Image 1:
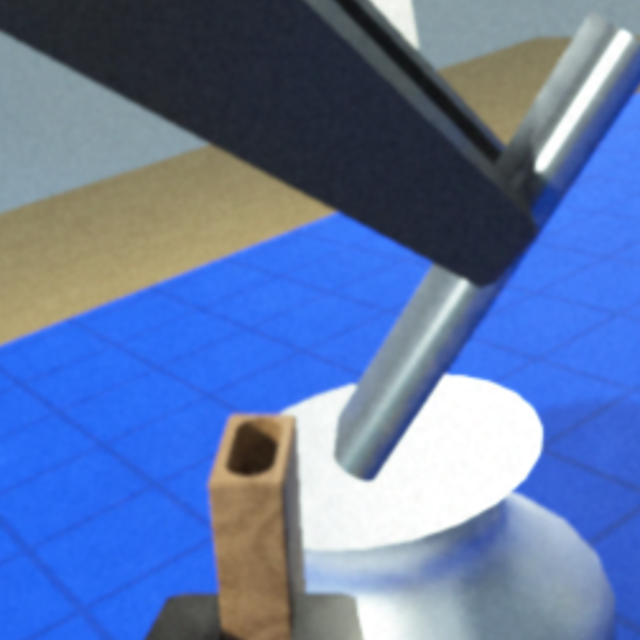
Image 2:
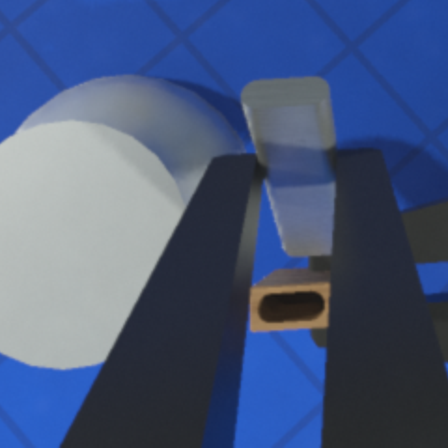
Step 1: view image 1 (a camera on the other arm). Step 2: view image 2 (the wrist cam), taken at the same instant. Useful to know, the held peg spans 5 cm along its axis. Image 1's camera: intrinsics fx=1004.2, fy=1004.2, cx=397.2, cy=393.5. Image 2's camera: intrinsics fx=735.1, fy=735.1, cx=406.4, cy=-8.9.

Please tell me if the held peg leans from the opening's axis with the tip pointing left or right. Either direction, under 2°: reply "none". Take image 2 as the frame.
none
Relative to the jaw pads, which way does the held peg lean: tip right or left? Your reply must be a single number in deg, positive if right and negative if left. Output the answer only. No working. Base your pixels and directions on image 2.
0
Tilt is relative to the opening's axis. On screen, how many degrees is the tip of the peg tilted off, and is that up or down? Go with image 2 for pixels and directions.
30°, down
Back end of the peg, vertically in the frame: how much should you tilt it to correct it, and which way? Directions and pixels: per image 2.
30°, down
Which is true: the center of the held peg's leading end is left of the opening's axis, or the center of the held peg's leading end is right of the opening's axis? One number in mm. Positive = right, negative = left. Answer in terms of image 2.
5.1
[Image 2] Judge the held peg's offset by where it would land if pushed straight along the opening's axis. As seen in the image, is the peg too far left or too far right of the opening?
Too far right
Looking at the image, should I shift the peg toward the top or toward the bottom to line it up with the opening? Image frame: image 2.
Shift it toward the bottom of the image.
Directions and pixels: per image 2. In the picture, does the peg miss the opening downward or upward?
It misses upward in the picture.
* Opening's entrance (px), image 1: (254, 446)
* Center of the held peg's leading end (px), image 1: (356, 446)
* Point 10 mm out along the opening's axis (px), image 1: (249, 368)
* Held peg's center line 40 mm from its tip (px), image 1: (562, 127)
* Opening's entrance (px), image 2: (291, 306)
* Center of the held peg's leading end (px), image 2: (316, 242)
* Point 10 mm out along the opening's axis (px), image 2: (283, 315)
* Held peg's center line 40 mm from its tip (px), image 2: (292, 129)
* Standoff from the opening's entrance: 3.3 mm
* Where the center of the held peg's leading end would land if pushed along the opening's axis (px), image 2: (318, 241)
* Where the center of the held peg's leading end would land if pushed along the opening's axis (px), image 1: (357, 471)
